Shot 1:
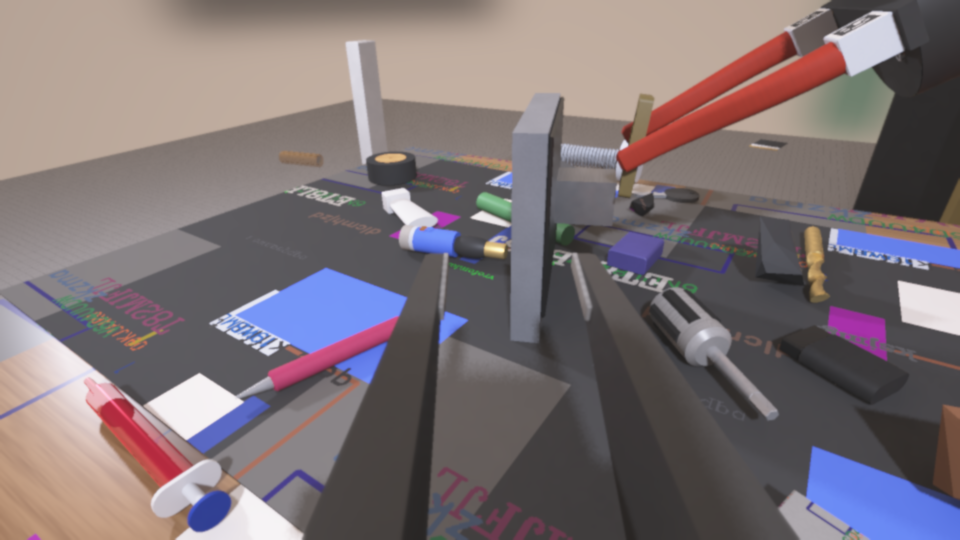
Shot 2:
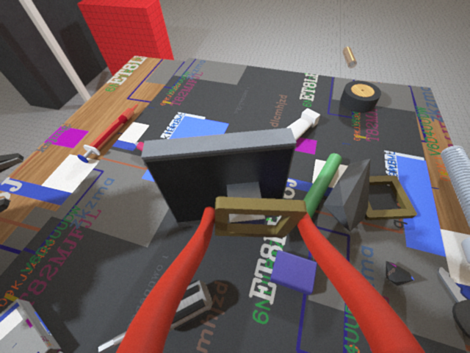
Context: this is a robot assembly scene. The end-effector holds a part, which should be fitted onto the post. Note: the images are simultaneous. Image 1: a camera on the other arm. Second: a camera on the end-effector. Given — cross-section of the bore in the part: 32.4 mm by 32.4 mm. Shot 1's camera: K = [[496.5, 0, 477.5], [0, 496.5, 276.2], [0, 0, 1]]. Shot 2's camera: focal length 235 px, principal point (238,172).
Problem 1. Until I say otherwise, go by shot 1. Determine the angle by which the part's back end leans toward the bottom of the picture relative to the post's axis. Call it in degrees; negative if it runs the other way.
7.5
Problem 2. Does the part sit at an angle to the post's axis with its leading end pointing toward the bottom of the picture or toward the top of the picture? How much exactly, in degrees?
7.5 deg up
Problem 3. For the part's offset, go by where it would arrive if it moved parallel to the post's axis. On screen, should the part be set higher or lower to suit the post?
lower
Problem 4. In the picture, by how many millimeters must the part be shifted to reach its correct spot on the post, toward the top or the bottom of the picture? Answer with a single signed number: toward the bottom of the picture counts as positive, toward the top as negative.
+28 mm
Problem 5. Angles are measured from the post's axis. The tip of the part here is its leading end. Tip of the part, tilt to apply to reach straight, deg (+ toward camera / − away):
4.0°
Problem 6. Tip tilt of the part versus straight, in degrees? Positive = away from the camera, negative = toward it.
+4.0°
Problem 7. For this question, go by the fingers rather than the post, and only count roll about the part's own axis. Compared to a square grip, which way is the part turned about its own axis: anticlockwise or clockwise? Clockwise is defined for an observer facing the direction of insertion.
clockwise
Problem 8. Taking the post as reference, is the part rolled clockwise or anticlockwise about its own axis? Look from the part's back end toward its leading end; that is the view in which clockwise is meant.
clockwise
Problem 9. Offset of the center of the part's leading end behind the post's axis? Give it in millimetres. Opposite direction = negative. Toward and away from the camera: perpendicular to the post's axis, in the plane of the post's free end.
-4
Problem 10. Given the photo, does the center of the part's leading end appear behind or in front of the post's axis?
in front
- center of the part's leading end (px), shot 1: (628,142)
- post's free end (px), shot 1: (613,197)
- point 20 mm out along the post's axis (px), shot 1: (652,198)
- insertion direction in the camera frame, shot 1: [-0.98, -0.07, 0.18]
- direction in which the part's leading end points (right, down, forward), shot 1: [-0.95, -0.21, 0.22]
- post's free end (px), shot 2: (247,228)
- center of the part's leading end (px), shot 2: (254,215)
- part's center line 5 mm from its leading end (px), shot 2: (255,223)
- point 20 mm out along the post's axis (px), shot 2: (251,256)
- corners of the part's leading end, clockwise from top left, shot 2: (215,196), (306,200), (283,228), (215,226)
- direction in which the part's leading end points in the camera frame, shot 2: [0.00, -0.85, 0.52]
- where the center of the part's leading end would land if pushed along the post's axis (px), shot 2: (253,207)
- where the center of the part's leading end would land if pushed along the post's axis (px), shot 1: (619,142)
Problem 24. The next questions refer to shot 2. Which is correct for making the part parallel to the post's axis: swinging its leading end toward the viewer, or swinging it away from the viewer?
away
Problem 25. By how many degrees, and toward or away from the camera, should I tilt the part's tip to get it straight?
5.6 degrees, away from the camera.
